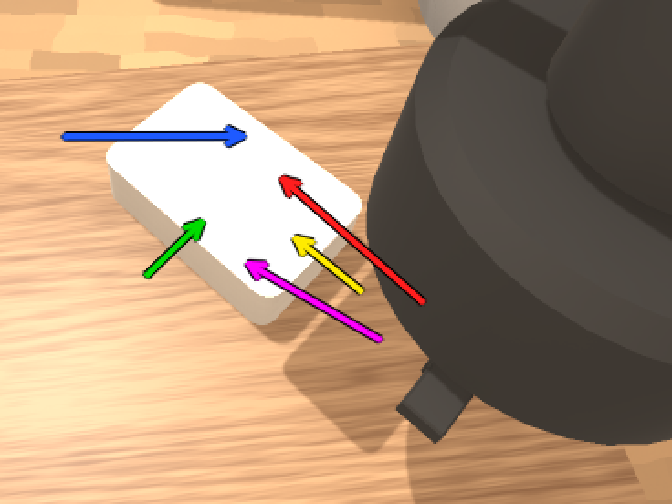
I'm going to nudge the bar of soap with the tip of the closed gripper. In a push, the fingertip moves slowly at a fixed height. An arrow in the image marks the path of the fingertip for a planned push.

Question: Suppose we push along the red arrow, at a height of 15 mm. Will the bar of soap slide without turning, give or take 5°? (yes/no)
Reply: no
